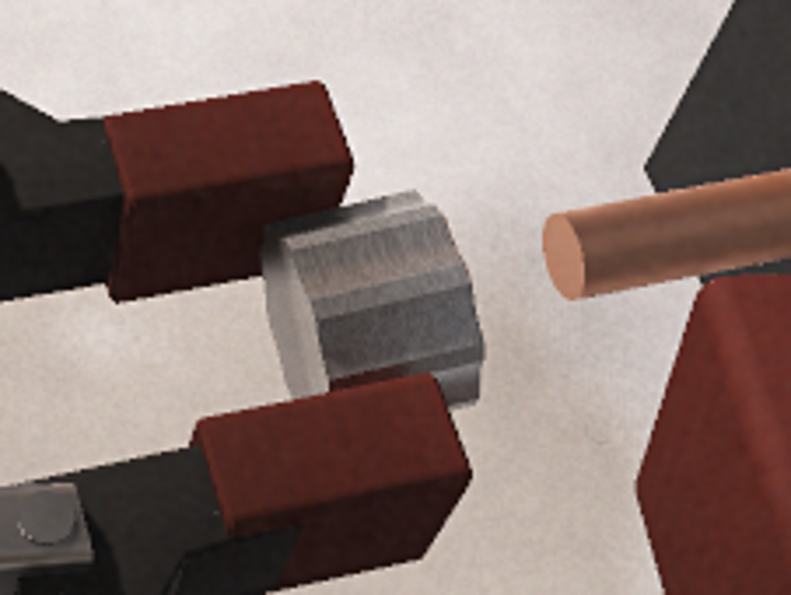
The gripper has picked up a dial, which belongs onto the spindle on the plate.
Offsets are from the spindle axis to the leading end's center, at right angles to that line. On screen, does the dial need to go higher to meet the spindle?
Yes

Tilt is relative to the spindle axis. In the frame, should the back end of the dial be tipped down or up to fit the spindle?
up

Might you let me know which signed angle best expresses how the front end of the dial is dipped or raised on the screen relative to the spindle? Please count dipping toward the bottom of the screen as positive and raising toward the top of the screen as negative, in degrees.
-2.4°

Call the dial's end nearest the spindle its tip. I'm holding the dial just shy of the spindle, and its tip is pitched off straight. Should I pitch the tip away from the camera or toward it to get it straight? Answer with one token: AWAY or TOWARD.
AWAY

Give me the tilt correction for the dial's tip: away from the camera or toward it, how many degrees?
Away from the camera, 4.7°

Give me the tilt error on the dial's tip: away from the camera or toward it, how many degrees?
Toward the camera, 4.7°
